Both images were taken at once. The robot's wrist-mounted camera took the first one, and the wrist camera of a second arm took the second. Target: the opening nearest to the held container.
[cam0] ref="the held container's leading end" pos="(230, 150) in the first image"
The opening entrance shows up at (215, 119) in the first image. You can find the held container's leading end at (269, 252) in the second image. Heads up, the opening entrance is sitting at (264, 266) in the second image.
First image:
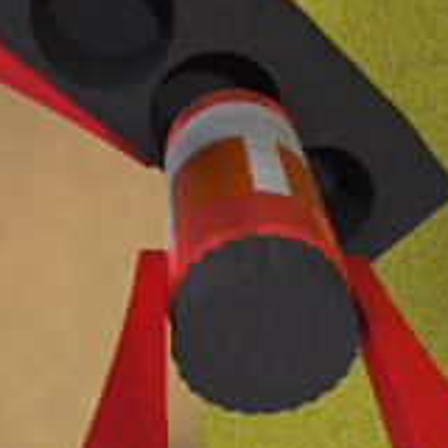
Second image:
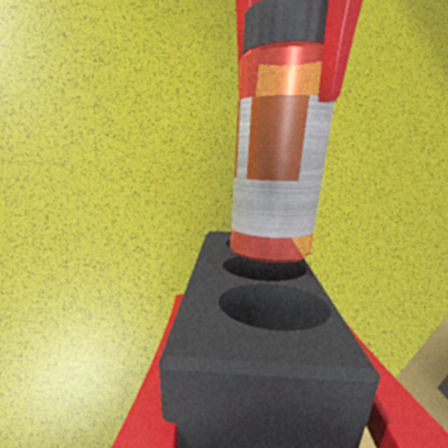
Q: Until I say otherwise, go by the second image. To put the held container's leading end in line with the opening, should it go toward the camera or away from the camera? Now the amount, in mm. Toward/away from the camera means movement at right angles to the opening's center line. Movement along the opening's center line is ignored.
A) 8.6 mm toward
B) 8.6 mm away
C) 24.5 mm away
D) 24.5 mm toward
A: A

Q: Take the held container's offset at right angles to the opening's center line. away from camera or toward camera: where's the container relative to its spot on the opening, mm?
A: away from camera, 8.6 mm
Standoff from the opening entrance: 4.8 mm
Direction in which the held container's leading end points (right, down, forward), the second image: [-0.01, 0.90, 0.43]

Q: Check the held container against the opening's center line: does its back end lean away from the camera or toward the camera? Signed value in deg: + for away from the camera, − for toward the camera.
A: 0.0
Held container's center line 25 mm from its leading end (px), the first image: (237, 190)
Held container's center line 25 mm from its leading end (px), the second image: (275, 197)
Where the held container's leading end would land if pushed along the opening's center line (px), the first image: (229, 144)
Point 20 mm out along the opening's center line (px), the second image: (268, 223)
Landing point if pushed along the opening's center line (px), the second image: (268, 261)
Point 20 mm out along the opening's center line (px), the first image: (219, 147)

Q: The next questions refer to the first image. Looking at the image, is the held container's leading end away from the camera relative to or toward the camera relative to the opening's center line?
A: Away

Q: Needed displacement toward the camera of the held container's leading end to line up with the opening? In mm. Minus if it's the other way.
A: 8.3
